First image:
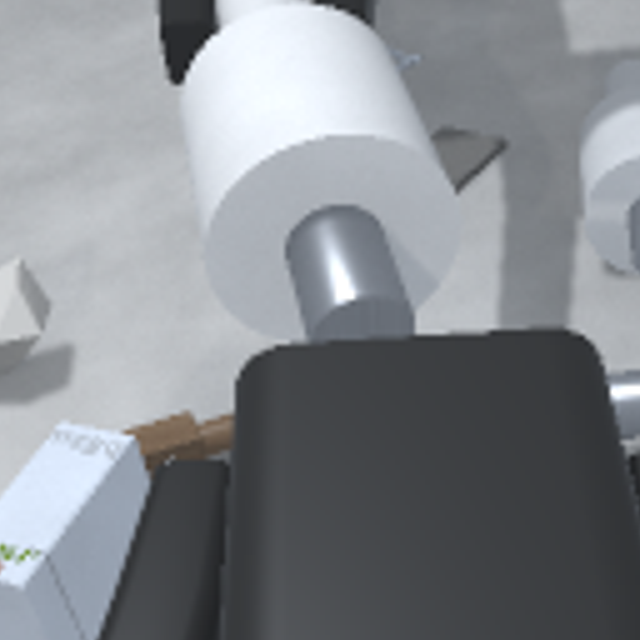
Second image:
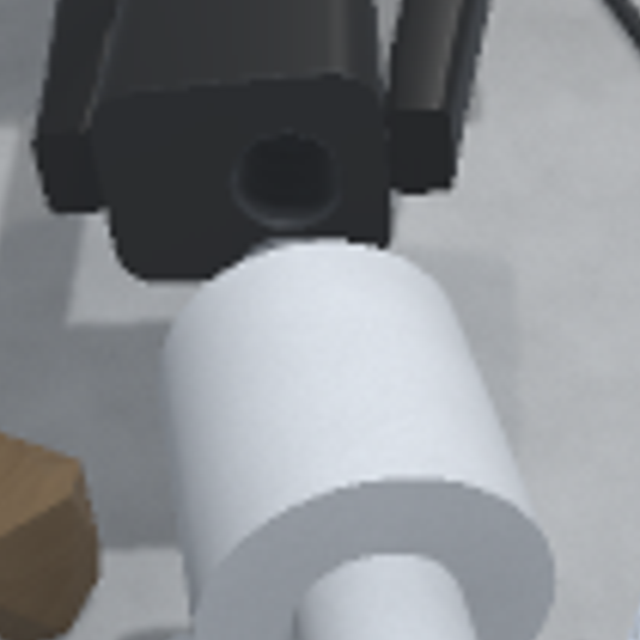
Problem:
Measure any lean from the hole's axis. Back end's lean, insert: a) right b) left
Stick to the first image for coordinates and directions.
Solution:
b
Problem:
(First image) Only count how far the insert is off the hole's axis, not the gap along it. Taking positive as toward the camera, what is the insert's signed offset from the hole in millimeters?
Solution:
-2 mm
